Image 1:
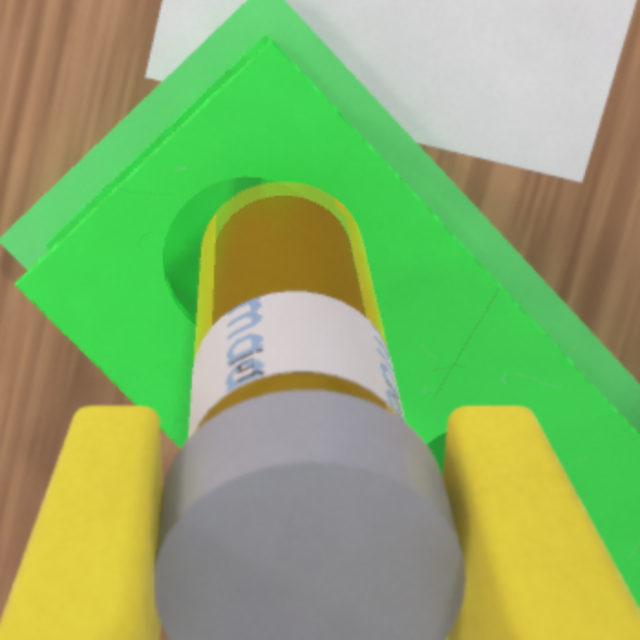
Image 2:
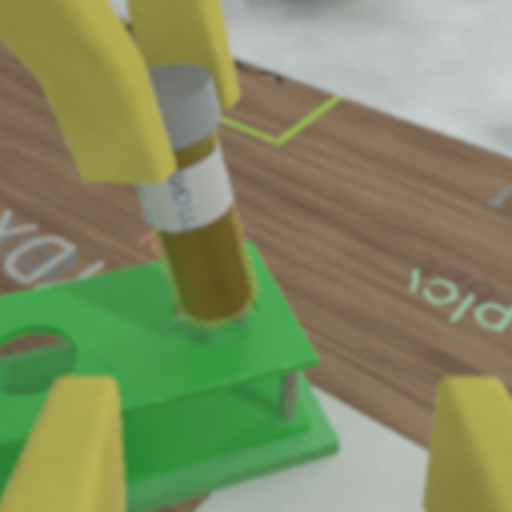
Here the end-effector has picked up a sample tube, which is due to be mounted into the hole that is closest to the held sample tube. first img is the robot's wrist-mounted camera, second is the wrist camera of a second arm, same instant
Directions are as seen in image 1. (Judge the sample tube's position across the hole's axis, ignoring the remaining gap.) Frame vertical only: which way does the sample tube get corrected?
Toward the bottom
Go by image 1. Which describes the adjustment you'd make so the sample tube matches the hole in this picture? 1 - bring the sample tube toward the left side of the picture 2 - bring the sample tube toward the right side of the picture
1
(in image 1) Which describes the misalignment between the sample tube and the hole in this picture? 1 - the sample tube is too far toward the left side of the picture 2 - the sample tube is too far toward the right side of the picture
2
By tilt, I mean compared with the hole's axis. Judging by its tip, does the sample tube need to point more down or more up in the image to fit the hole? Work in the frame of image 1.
down
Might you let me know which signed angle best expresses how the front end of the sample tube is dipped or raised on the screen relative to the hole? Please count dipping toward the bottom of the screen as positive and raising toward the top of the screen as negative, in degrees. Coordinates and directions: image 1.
-14°
